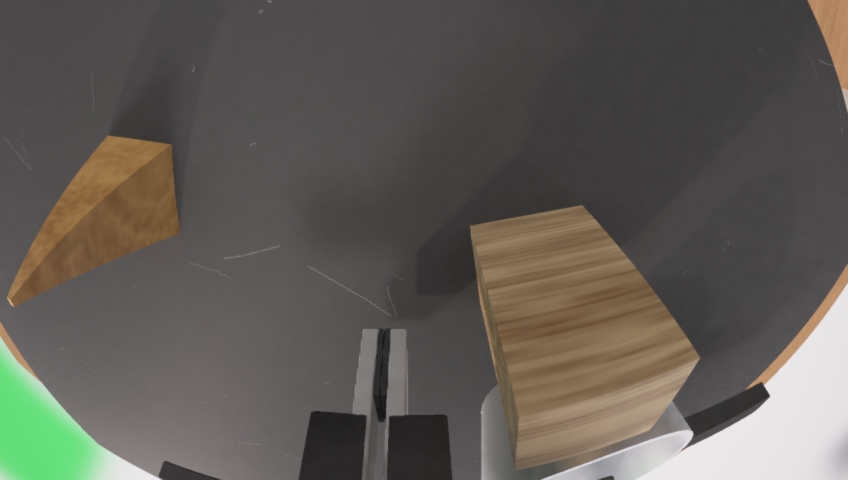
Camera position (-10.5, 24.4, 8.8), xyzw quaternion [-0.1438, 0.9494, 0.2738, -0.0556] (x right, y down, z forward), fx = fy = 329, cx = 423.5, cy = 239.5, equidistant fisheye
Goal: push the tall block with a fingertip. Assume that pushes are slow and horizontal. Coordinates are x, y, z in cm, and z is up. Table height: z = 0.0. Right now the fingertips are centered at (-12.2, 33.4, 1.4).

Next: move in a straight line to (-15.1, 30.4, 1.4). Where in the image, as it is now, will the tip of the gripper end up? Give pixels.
(498, 301)

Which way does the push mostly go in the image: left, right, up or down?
right

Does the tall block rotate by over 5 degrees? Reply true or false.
false

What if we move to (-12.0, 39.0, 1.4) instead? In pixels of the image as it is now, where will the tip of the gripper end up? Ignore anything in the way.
(356, 413)
